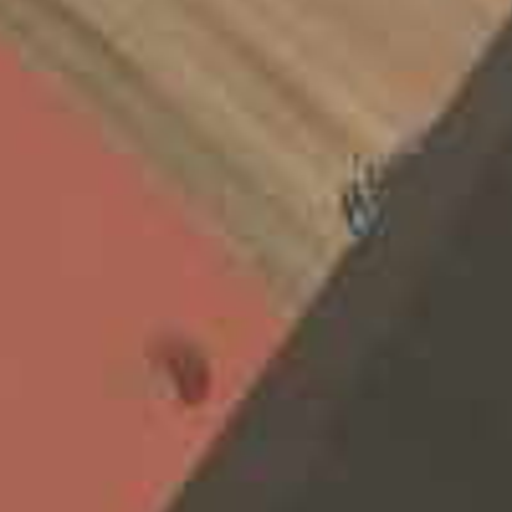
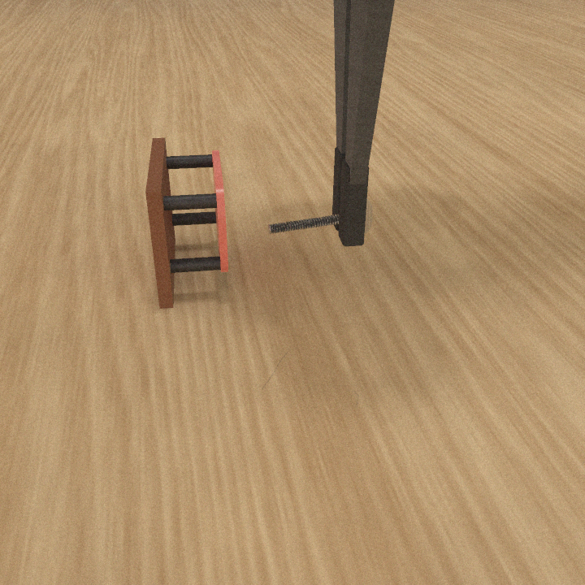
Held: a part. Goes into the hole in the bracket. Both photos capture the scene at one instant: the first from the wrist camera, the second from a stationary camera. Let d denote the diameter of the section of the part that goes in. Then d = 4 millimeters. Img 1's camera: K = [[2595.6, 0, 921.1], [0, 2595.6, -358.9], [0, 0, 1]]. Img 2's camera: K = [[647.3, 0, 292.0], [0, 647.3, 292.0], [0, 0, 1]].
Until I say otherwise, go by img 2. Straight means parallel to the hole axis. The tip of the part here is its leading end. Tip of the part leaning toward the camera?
Yes

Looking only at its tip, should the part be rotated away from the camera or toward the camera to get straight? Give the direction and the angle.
Away from the camera, 4°

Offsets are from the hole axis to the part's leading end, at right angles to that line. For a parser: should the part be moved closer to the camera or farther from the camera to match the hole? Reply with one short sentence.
It should be moved closer to the camera.

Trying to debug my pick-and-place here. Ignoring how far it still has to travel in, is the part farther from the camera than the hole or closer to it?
Farther

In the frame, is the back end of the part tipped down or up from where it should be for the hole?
up

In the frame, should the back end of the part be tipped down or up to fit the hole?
down

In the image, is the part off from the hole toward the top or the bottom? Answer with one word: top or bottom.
top

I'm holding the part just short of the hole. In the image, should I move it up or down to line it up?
down
